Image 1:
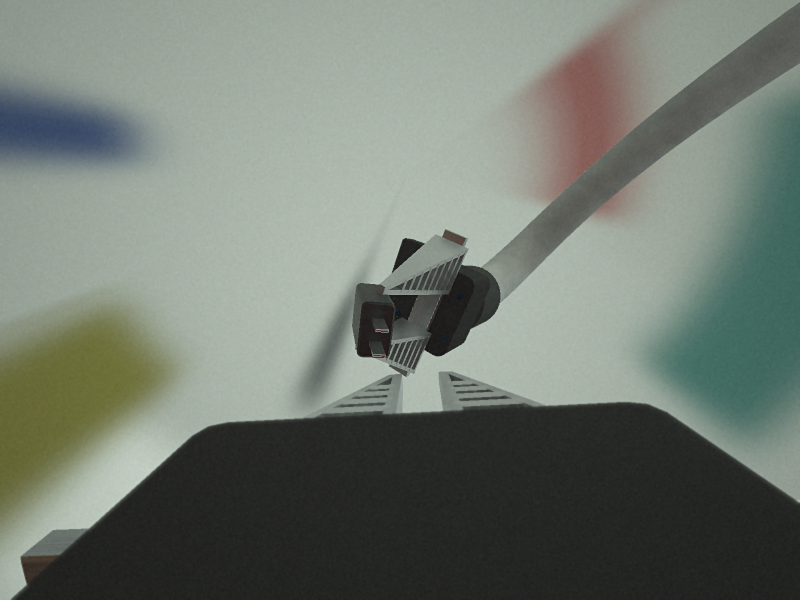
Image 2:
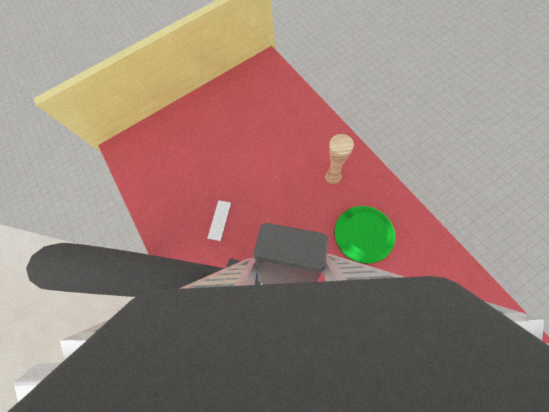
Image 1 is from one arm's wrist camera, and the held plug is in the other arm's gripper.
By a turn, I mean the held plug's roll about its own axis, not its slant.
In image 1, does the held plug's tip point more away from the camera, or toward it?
toward

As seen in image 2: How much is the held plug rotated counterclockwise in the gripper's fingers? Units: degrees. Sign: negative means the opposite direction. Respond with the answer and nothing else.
-13

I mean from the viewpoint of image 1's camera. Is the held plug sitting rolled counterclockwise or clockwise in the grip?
counterclockwise

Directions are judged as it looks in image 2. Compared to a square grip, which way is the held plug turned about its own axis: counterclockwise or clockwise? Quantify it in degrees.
clockwise, 13 degrees
